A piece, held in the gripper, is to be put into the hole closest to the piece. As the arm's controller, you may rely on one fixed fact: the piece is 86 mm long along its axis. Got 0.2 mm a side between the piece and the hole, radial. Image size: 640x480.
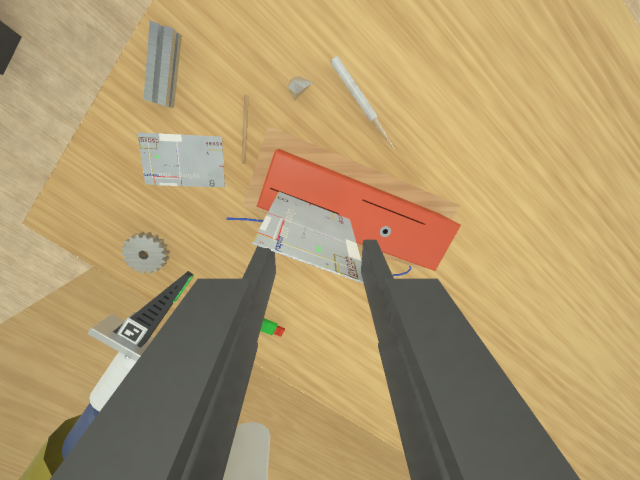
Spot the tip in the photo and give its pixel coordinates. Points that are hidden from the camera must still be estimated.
(314, 206)
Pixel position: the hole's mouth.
(305, 201)
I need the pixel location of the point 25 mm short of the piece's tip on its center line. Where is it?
(314, 217)
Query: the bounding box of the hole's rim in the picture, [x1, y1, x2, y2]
[271, 188, 338, 214]
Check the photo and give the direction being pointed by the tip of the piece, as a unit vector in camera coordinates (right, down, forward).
[0.00, -0.40, 0.92]
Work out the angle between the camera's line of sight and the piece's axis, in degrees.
17°
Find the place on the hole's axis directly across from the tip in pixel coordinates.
(305, 204)
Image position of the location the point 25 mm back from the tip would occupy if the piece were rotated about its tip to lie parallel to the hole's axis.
(316, 214)
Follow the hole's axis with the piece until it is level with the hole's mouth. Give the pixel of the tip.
(314, 203)
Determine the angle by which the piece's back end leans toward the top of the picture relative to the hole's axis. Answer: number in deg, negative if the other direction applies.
-5
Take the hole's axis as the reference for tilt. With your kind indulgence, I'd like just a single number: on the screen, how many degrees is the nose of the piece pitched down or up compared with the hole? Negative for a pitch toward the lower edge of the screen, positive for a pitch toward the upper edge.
+5°
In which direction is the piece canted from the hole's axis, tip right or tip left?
Right
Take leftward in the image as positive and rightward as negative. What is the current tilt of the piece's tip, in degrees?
-4°
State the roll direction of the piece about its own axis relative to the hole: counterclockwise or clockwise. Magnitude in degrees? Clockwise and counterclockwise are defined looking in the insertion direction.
0°
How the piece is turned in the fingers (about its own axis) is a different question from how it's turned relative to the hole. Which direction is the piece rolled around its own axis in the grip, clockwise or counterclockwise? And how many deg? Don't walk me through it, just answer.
Clockwise, 22°
